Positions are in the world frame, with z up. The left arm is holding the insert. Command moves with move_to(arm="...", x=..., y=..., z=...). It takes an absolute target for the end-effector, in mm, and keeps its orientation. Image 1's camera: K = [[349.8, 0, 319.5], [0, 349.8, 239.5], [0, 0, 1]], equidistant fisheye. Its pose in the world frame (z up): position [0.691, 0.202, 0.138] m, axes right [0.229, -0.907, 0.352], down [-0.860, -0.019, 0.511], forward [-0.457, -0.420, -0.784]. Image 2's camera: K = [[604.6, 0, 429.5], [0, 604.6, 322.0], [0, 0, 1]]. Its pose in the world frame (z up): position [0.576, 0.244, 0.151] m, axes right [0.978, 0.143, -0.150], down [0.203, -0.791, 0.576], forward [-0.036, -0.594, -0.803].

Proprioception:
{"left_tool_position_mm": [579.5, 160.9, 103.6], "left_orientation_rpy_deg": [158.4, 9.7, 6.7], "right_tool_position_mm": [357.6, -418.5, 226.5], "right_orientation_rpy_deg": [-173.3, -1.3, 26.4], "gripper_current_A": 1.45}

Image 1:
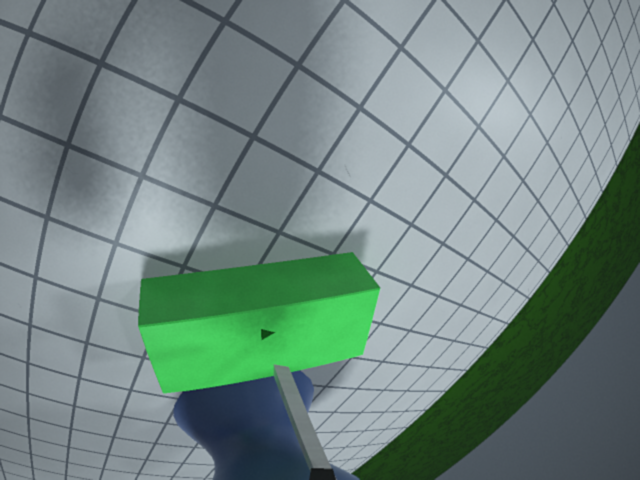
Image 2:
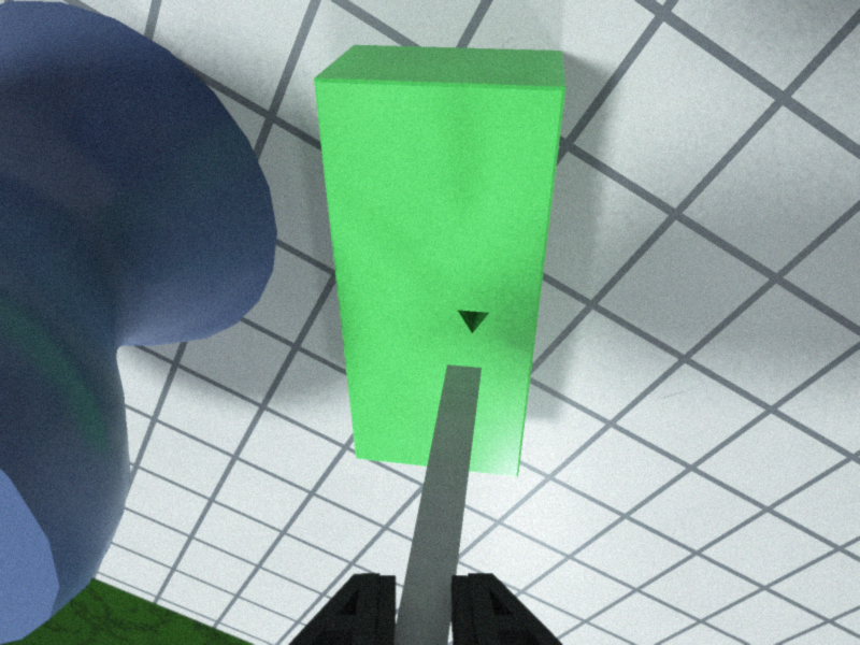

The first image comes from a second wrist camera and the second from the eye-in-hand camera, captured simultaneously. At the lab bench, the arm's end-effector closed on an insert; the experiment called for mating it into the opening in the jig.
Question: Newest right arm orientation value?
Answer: [-173.3, -1.3, 26.4]
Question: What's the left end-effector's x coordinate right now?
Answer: 579.5
